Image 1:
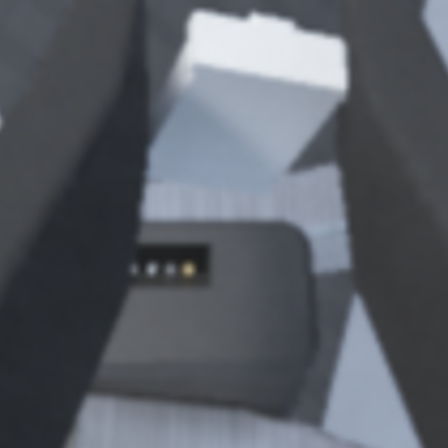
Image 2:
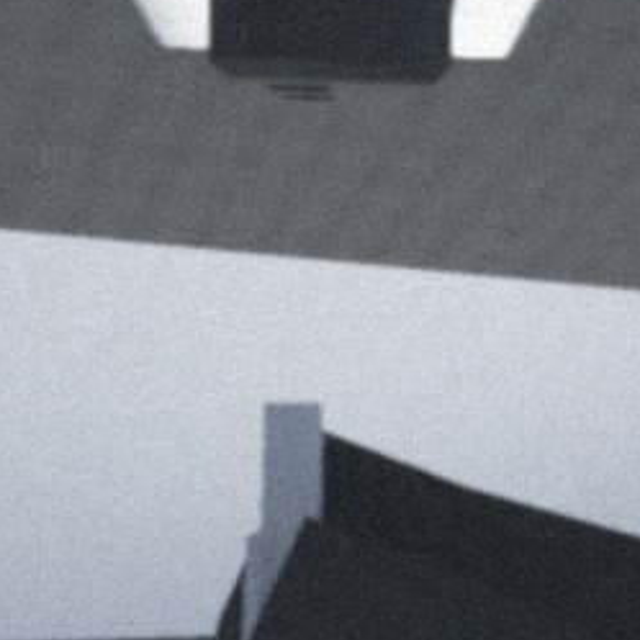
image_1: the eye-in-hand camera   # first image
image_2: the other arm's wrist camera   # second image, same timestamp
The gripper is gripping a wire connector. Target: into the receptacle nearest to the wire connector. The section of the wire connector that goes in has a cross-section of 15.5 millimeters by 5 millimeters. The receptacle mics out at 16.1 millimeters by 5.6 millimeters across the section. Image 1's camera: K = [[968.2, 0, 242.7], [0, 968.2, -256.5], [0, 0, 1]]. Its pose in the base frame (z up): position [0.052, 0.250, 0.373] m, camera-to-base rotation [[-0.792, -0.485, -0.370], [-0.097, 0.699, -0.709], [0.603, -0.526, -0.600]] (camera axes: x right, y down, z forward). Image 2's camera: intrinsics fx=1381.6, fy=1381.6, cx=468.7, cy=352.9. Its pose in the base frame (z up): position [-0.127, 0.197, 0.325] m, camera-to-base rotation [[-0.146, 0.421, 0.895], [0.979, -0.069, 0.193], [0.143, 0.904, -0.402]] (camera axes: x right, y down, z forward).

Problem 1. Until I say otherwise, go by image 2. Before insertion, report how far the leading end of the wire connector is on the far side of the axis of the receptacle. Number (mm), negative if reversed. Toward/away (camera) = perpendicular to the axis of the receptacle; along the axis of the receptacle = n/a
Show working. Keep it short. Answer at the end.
Image 2: leading end at (294, 408), receptacle at (300, 88)
Image 1: leading end at (201, 165), receptacle at (152, 265)
Let g be the gap along the axis, d the offset away from image 2's camera, and s the offset to the right in image 2
s ≈ -0.3 mm
In image 2 it looks 28.6 mm out along the axis: 1.0 g + 0.03 d = 28.6
In image 1 it looks 5.5 mm across the axis (right is positive): -1.0 d - 0.07 s = 5.5
Solving: g = 28.8 mm, d = -5.5 mm
Final answer: -5.5
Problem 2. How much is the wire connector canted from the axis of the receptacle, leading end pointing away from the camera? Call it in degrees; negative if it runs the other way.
15
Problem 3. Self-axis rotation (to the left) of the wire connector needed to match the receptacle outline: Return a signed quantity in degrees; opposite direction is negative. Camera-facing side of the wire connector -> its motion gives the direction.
2
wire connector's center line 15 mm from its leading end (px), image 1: (243, 102)
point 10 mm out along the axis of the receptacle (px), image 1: (152, 234)
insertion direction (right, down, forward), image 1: [-0.07, 0.75, 0.66]
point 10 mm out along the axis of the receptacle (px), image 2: (299, 198)
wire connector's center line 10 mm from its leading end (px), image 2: (291, 518)
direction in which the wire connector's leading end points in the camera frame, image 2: [0.01, -0.99, 0.11]
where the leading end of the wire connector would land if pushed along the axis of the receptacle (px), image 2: (297, 86)
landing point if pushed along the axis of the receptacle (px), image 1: (193, 264)
